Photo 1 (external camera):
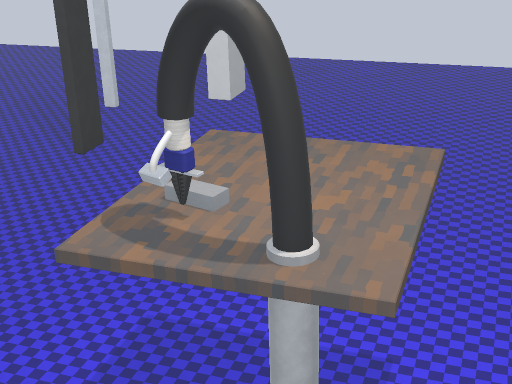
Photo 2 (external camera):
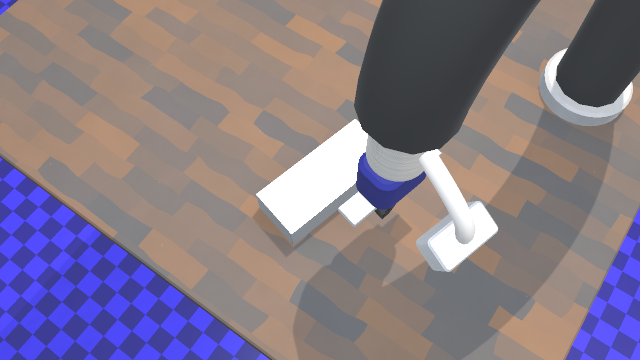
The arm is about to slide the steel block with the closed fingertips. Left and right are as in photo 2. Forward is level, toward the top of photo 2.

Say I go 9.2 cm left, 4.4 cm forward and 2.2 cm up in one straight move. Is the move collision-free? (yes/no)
no
